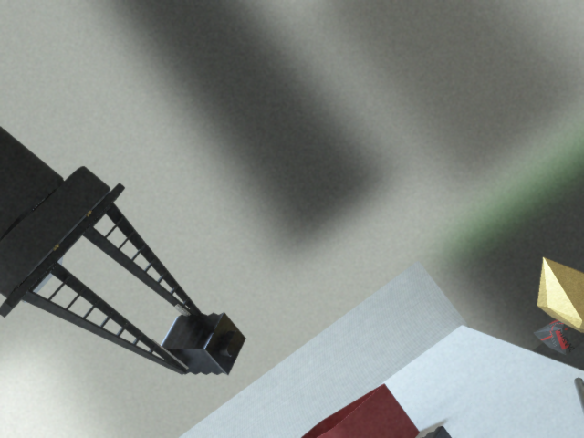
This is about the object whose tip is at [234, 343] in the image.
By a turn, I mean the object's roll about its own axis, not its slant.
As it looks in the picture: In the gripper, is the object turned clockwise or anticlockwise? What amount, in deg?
5 degrees anticlockwise

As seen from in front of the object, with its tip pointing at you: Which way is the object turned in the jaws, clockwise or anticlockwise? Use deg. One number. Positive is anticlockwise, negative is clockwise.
5

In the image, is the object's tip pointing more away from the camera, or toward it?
toward
